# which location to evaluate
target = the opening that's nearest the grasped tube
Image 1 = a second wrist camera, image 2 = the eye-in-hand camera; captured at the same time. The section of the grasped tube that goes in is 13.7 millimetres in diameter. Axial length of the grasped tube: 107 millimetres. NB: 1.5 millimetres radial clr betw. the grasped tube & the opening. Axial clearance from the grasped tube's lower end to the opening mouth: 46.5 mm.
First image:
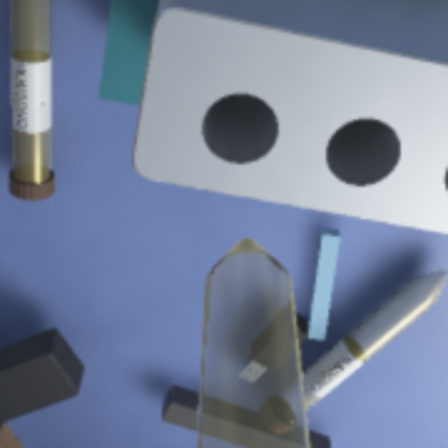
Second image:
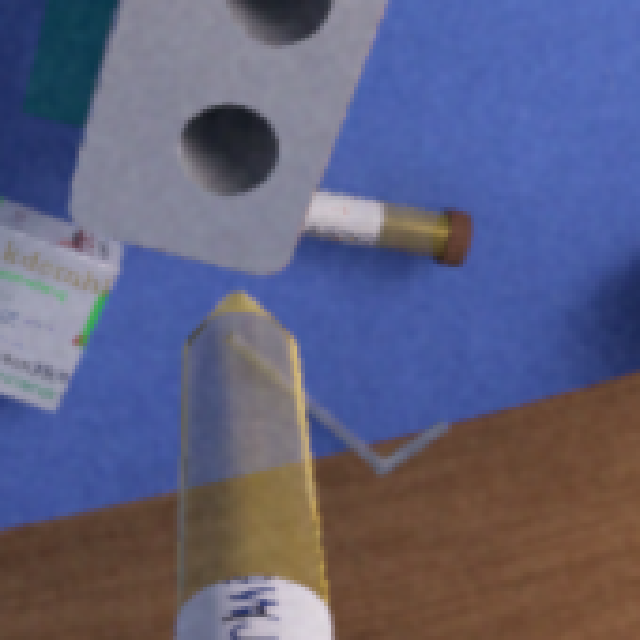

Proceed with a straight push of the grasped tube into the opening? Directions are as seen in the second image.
Yes. It's lined up and straight, so guide it straight in.

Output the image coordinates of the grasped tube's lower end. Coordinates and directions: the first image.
(247, 246)

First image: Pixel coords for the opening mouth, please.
(240, 129)

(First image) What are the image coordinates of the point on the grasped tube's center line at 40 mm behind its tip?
(252, 416)

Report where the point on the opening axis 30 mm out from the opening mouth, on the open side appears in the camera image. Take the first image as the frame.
(241, 196)

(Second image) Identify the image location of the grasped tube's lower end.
(237, 302)

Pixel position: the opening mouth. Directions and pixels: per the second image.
(228, 150)

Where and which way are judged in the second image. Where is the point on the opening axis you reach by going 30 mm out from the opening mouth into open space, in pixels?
(231, 242)

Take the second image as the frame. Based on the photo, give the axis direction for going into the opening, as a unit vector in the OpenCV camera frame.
[-0.01, -0.52, 0.85]

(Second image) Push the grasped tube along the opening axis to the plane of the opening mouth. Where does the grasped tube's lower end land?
(230, 146)

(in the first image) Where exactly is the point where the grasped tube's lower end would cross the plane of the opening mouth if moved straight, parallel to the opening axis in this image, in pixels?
(244, 130)
